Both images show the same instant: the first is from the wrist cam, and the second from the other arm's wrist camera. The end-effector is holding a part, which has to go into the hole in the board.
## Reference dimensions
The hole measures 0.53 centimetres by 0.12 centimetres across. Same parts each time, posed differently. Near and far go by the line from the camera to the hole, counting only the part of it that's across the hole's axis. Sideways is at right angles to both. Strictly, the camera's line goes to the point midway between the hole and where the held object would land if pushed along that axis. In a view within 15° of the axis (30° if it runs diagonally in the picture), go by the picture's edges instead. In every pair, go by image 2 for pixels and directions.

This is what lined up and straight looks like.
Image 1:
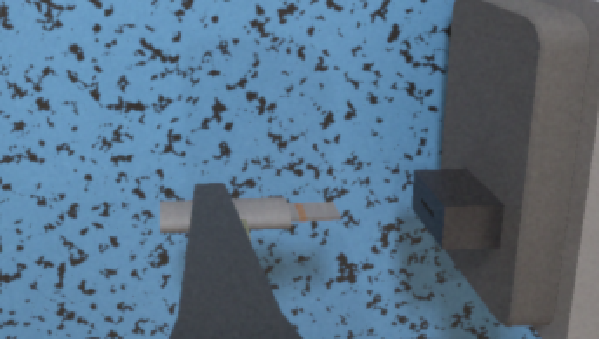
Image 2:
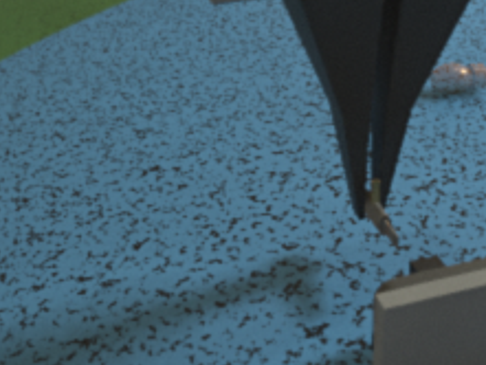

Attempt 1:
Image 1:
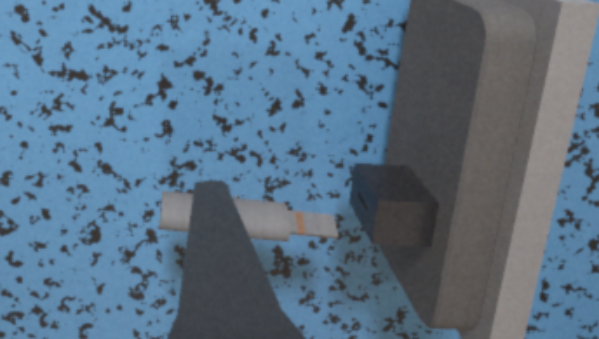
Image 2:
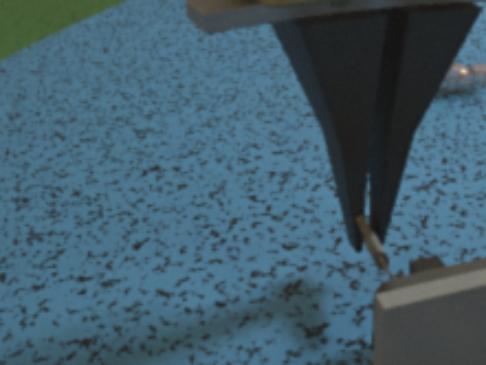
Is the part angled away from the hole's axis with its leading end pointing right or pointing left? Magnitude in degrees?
3 degrees left
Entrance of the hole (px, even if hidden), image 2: [422, 275]

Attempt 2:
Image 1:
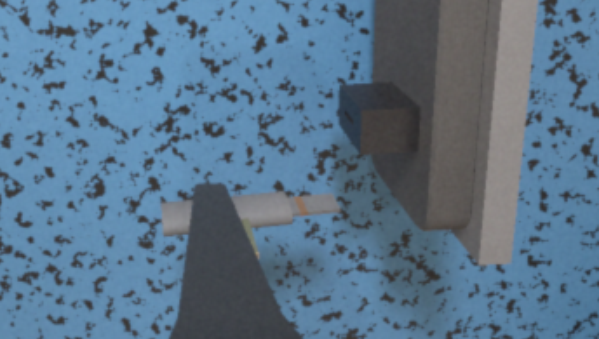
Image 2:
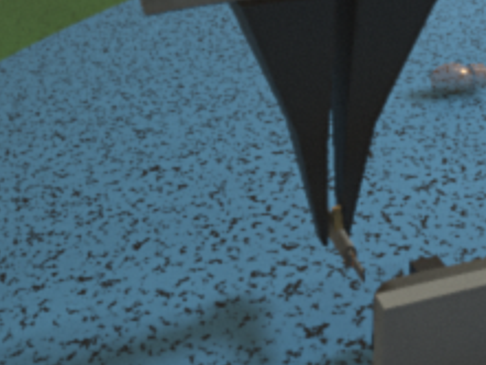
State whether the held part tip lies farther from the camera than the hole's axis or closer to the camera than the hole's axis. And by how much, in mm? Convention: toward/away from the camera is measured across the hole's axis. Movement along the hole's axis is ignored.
11 mm closer
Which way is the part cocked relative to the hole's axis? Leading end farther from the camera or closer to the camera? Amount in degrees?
3 degrees farther
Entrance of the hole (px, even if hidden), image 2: [422, 275]

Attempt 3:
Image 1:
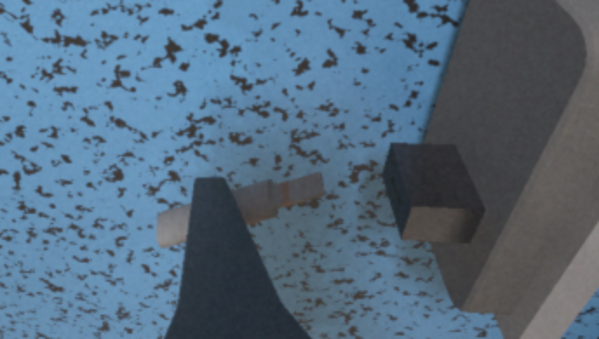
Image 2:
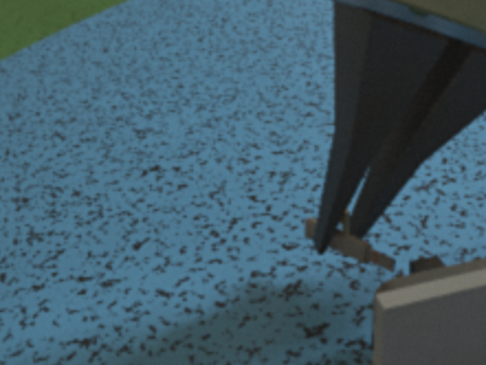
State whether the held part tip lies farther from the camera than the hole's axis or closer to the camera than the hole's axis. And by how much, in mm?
1 mm farther
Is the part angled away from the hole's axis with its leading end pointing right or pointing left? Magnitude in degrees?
26 degrees right
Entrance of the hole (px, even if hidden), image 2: [422, 275]

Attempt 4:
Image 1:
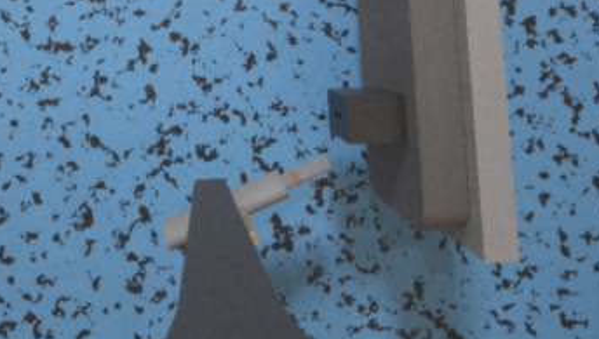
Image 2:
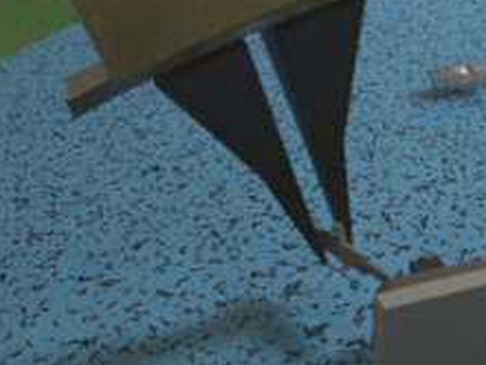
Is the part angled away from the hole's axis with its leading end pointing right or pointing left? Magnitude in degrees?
19 degrees right
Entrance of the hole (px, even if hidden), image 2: [422, 275]
